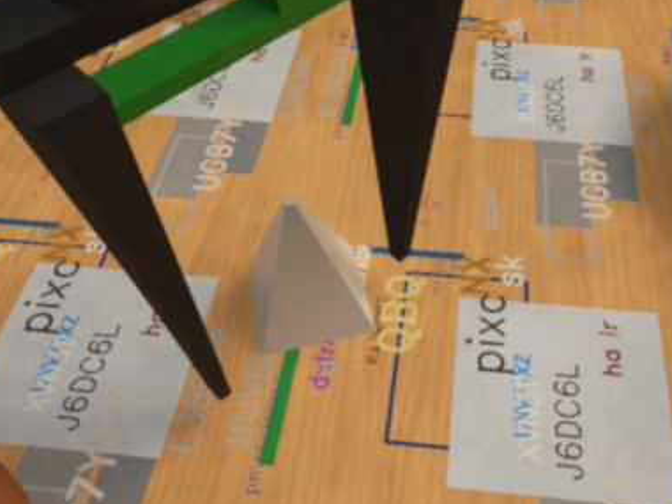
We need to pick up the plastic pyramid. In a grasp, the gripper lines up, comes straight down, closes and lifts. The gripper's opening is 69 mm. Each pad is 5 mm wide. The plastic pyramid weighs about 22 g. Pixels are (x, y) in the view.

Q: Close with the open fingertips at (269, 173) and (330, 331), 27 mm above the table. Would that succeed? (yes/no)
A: yes
